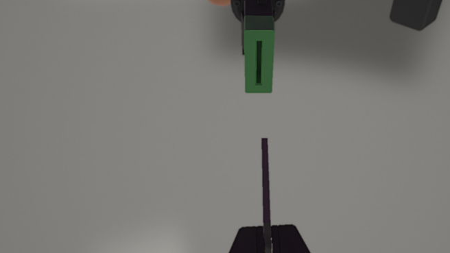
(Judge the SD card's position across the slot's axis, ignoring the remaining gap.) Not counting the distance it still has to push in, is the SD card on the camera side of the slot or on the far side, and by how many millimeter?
On the camera side, 7 mm.
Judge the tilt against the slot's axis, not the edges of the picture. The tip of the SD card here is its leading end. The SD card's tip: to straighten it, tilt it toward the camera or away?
Away, by 2°.
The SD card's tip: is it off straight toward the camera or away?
Toward, by 2°.
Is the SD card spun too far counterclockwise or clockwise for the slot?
Counterclockwise
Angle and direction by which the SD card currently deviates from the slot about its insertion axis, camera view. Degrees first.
3° counterclockwise
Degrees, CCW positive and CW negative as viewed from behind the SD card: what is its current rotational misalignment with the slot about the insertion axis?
3°
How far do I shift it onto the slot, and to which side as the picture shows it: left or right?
1 mm to the left
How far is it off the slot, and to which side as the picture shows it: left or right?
1 mm to the right
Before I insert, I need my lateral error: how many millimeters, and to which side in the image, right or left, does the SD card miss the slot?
1 mm, right
